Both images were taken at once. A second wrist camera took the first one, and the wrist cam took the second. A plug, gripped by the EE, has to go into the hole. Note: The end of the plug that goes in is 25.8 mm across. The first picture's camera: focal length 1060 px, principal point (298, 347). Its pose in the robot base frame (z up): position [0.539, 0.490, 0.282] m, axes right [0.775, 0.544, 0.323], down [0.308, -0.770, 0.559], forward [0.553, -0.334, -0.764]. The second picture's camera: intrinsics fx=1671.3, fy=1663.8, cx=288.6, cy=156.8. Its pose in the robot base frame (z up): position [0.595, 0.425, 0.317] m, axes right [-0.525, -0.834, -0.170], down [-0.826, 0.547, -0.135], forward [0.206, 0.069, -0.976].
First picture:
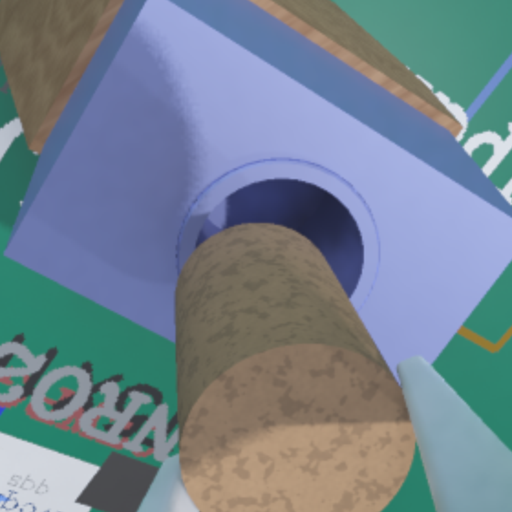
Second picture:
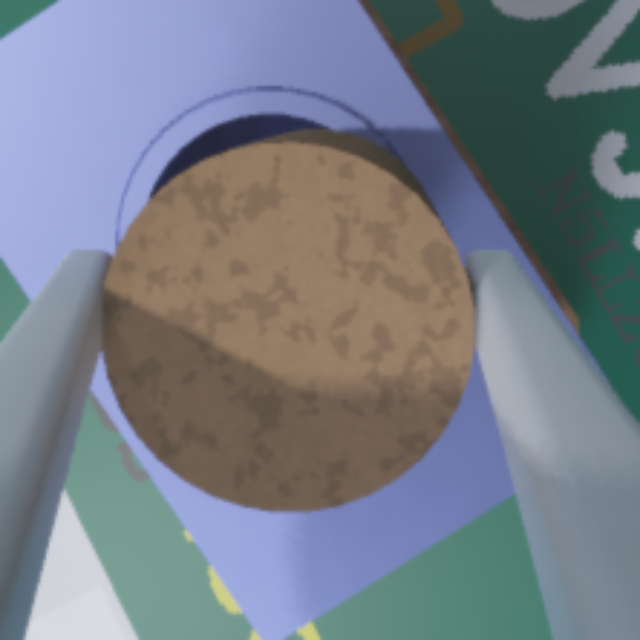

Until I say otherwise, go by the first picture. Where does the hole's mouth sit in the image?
(279, 260)

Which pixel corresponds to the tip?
(255, 298)

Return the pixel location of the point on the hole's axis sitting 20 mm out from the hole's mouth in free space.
(292, 315)

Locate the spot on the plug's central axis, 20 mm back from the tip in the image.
(272, 359)

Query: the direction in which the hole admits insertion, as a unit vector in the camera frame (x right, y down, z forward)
[-0.11, -0.46, 0.88]

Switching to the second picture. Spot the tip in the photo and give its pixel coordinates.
(318, 250)

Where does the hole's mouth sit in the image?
(269, 241)

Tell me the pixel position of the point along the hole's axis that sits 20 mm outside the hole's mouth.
(262, 272)

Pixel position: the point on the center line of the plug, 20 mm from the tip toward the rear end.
(305, 281)

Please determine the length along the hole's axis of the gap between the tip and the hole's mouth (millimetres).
8.8

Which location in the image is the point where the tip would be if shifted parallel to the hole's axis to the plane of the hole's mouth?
(318, 238)

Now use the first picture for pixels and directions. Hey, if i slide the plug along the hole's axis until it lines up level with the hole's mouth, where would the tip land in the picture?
(251, 275)

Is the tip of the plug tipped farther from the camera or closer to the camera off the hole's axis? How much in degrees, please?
0 degrees

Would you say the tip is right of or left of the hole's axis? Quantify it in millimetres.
4.8 mm left

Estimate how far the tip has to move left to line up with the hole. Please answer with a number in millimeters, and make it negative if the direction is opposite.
-4.8

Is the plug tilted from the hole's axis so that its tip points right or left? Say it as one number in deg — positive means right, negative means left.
-3

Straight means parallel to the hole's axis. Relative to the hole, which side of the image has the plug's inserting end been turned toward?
Left

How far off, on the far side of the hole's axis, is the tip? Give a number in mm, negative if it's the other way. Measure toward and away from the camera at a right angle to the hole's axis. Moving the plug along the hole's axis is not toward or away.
1.6

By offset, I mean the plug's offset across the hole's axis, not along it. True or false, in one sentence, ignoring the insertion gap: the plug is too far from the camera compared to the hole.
True, it is too far from the camera.

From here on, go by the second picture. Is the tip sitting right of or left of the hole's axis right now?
Right

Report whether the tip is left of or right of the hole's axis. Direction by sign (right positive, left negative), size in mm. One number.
5.0
